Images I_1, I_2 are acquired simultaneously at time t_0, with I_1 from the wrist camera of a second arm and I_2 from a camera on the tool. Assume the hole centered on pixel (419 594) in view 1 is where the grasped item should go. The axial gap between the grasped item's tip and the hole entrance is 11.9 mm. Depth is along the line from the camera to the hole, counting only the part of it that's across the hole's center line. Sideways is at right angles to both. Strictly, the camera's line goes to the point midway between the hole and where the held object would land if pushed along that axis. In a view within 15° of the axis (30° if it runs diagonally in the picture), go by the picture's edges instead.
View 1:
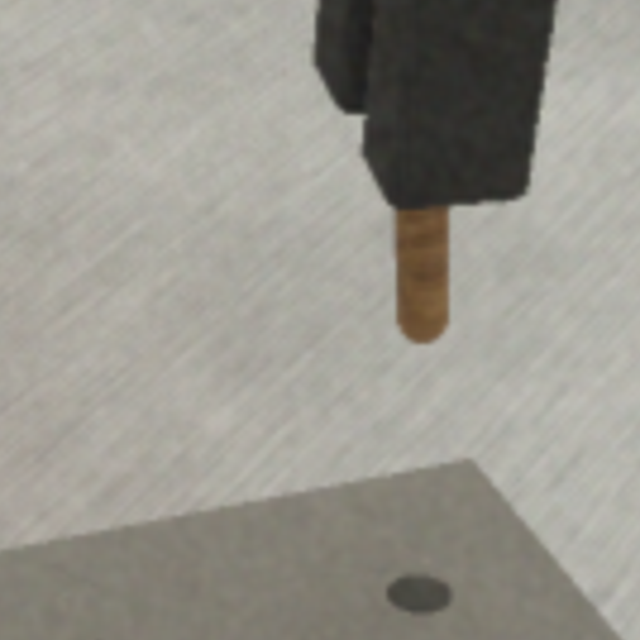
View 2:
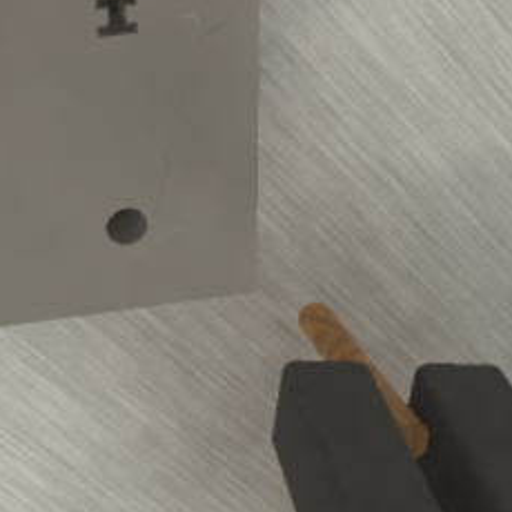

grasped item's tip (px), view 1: (423, 340)
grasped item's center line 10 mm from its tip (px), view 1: (421, 245)
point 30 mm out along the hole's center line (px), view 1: (443, 297)
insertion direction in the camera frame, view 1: [-0.05, 0.73, 0.68]
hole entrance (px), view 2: (127, 226)
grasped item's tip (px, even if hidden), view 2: (309, 311)
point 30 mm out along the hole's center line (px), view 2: (182, 360)
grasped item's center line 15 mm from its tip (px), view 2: (357, 374)
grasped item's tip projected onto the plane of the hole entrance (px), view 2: (279, 263)
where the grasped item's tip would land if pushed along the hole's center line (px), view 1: (414, 448)
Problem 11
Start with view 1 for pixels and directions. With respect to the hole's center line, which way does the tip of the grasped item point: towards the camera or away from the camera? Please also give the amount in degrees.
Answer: 1.5 degrees away
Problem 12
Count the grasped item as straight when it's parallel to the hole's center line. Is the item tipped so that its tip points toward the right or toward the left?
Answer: Its tip points toward the right.
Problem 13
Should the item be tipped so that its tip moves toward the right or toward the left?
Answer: Its tip should move toward the left.
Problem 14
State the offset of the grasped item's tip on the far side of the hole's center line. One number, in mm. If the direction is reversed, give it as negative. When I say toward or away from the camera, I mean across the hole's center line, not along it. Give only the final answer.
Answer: 24.6
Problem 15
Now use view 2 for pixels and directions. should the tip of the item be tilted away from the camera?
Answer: no
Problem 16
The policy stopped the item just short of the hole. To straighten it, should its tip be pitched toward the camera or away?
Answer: Its tip should be pitched toward the camera.
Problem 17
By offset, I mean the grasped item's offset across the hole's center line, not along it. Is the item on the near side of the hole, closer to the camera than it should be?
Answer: No
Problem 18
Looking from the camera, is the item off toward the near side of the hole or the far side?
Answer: Far side
